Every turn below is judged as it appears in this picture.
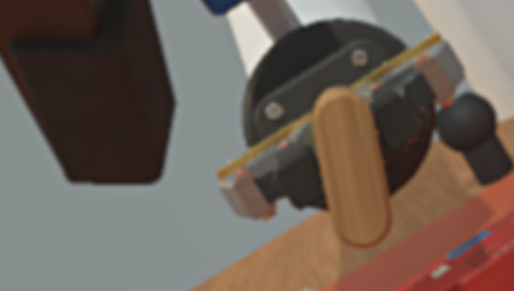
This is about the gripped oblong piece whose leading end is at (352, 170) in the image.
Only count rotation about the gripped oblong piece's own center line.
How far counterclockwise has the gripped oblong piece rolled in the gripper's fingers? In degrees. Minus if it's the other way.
-21
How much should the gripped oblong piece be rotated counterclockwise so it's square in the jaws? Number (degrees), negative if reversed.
21
